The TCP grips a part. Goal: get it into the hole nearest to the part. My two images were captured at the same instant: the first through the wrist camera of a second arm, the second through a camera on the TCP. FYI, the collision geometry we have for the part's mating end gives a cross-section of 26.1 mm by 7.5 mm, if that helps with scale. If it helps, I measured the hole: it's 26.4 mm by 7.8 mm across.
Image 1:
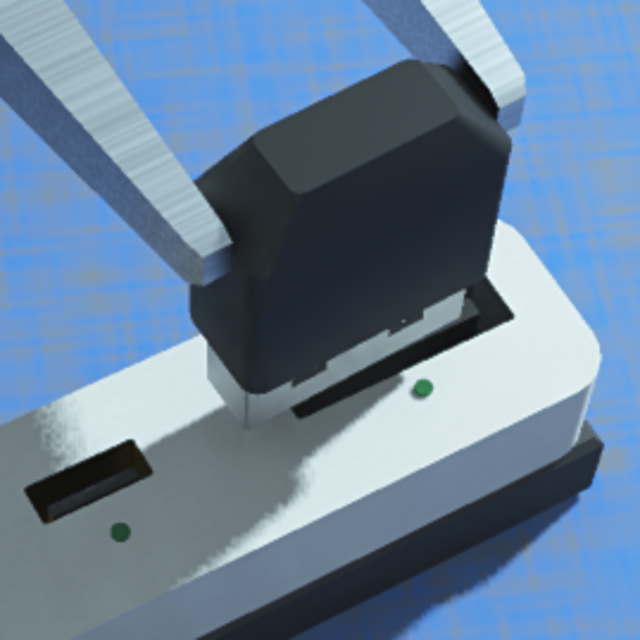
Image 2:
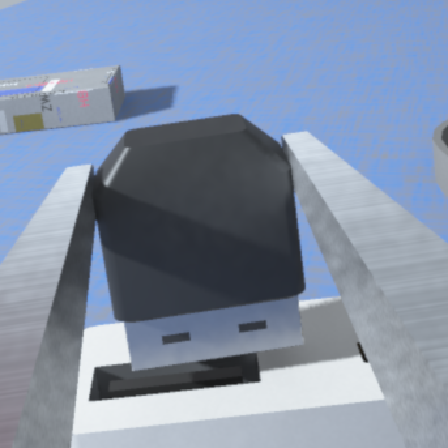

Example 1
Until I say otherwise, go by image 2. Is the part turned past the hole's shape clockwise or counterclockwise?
counterclockwise
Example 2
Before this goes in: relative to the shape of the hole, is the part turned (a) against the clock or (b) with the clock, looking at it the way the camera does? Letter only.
a
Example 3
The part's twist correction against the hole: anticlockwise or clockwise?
The twist correction is clockwise.
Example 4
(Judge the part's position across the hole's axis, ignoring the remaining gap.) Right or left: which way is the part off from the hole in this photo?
It's off to the right.
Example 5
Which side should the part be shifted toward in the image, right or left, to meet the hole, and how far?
Left, 7.1 mm
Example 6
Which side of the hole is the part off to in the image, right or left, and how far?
Right, 7.1 mm
